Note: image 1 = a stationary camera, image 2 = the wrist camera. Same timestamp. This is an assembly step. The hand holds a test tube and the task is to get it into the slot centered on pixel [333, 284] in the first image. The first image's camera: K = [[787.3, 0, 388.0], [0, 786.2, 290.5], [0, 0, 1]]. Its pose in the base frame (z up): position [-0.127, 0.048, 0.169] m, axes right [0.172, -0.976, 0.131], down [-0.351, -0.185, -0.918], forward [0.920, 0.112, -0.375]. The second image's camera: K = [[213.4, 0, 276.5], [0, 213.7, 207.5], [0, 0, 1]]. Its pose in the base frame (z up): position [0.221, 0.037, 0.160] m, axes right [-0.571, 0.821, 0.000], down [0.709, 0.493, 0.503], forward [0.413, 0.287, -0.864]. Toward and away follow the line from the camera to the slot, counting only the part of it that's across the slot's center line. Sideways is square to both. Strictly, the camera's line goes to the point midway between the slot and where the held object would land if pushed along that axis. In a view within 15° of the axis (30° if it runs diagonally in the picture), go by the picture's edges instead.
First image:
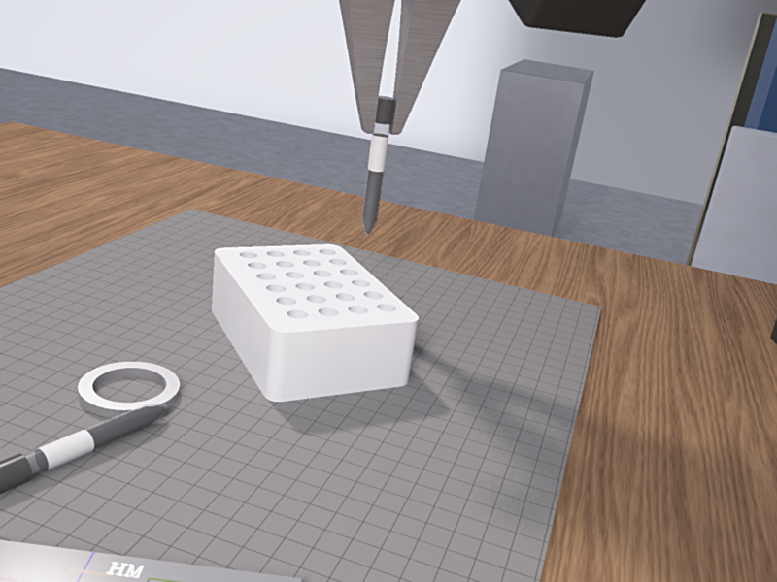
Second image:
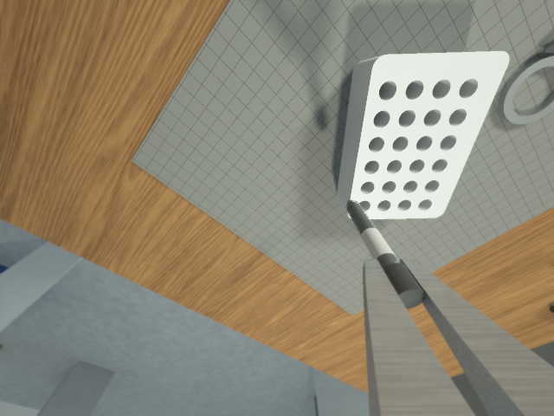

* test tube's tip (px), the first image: x=367, y=234
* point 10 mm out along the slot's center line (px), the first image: x=335, y=264
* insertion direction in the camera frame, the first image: [-0.13, 0.92, 0.37]
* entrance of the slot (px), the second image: x=400, y=144
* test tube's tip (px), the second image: x=349, y=200
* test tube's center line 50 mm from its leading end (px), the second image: x=385, y=259
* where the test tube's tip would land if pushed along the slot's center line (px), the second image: x=343, y=191
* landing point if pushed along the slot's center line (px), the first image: x=364, y=259

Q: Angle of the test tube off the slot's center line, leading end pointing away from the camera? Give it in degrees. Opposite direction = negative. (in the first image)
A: 0

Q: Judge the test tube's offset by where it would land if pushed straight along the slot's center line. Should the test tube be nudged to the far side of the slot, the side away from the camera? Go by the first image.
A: No

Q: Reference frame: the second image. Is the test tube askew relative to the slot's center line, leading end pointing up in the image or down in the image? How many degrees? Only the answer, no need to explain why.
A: 0°

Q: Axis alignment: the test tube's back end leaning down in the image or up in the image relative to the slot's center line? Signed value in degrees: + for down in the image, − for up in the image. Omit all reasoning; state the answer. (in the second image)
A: 0
